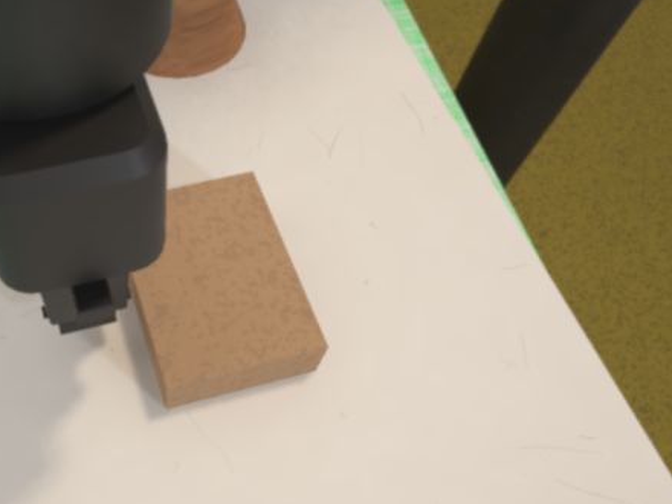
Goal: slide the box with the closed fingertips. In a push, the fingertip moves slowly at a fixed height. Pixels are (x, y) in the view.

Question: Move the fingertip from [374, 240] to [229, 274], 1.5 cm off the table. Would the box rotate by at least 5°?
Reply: No.
